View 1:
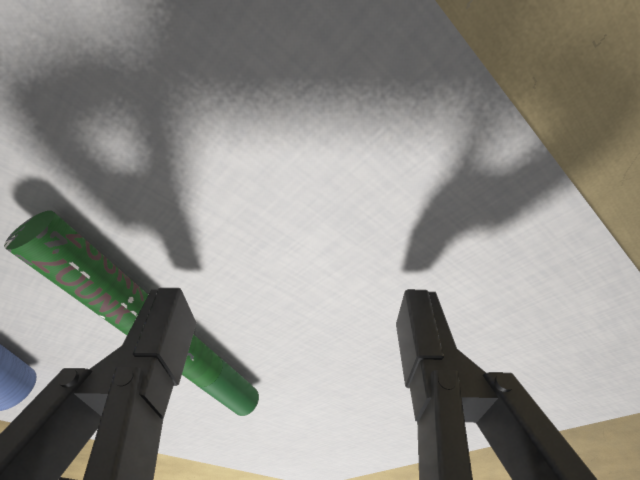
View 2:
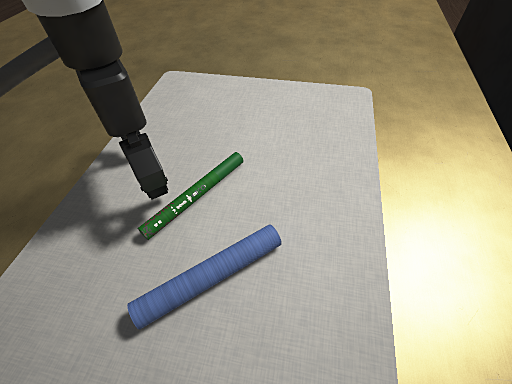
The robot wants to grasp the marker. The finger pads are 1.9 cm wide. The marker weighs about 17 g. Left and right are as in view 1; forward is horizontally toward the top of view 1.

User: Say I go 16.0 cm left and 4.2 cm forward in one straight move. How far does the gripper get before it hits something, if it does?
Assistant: About 1.6 cm
